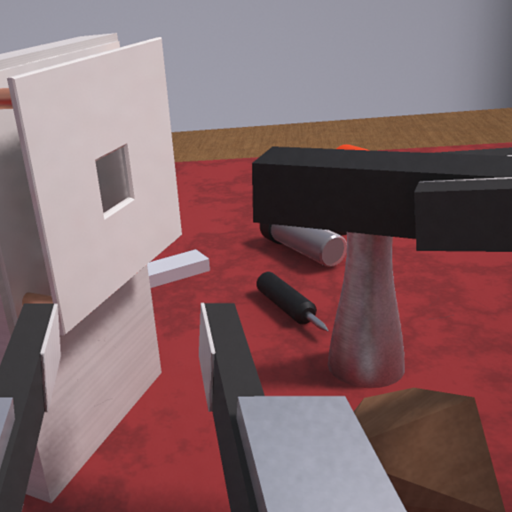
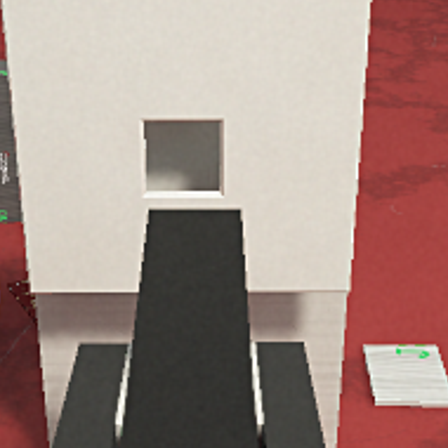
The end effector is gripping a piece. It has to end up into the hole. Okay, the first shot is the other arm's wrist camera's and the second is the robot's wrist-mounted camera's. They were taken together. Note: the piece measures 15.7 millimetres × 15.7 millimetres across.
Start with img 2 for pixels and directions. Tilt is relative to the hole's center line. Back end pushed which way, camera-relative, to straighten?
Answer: Toward the camera.

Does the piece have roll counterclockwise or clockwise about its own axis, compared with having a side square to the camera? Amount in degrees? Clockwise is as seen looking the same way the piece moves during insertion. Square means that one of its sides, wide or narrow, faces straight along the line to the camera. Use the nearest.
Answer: counterclockwise, 2 degrees

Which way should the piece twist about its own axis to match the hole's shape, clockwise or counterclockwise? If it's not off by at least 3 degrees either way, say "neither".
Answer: neither
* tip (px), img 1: (262, 183)
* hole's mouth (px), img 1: (116, 180)
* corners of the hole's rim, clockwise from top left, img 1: (97, 161), (126, 146), (133, 197), (105, 216)
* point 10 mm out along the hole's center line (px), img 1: (145, 181)
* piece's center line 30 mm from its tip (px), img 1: (383, 192)
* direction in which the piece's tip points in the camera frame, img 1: [-0.87, -0.13, 0.48]
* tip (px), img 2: (195, 249)
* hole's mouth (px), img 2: (182, 159)
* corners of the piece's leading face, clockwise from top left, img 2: (148, 208), (241, 208), (240, 289), (151, 289)
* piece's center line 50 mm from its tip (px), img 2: (191, 430)
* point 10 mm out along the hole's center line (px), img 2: (181, 176)
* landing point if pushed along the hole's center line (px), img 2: (197, 160)
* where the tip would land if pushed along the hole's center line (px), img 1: (121, 178)

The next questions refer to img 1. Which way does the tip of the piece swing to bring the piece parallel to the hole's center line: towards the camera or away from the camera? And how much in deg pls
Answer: 0 degrees

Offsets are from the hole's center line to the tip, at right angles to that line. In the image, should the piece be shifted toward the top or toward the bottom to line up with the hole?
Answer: Toward the bottom
